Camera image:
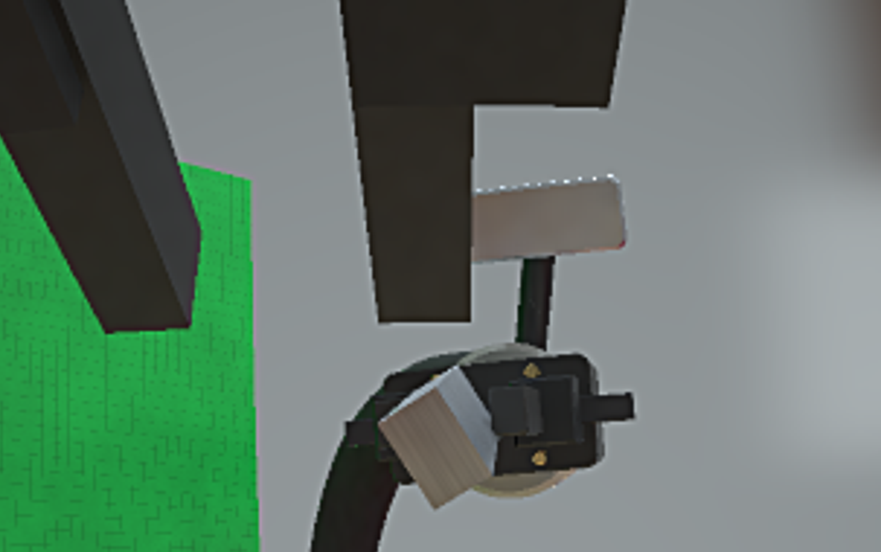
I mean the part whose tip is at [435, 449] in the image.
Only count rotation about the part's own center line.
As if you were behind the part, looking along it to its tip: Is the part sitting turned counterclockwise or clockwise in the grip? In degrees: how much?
clockwise, 26°

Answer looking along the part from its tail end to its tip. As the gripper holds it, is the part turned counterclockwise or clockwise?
clockwise

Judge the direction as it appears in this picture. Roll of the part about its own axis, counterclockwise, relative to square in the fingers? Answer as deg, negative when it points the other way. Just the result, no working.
+26
